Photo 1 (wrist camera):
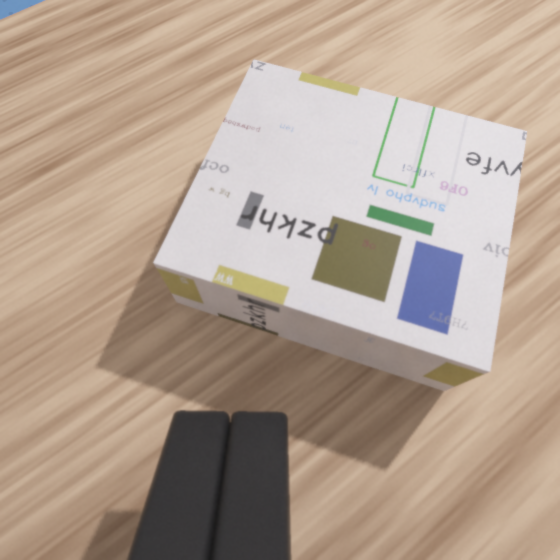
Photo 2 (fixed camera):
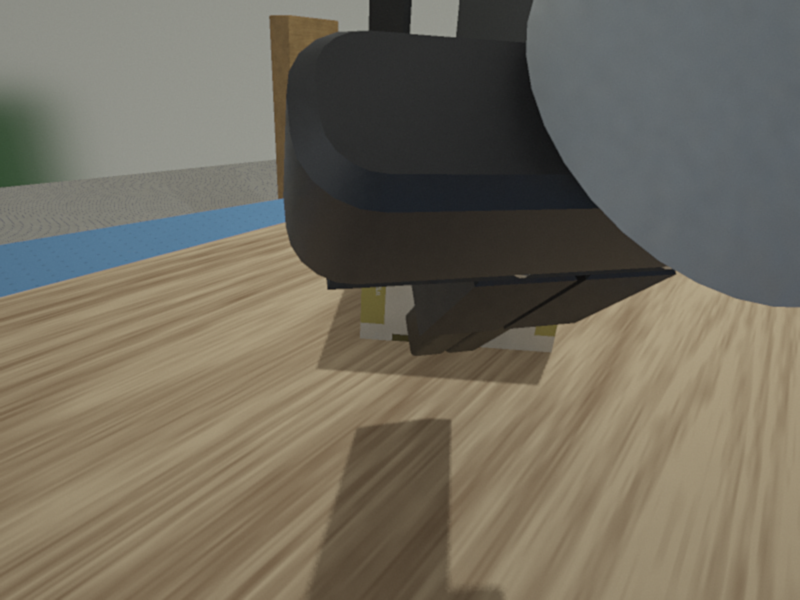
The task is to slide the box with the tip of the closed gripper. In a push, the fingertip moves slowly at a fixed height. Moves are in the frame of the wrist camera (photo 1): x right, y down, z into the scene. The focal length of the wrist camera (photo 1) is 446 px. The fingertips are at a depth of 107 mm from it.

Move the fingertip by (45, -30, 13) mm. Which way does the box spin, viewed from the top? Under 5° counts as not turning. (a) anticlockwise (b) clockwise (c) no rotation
a

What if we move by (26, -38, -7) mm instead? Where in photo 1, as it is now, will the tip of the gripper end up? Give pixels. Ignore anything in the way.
(343, 280)

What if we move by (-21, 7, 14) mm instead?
(161, 444)
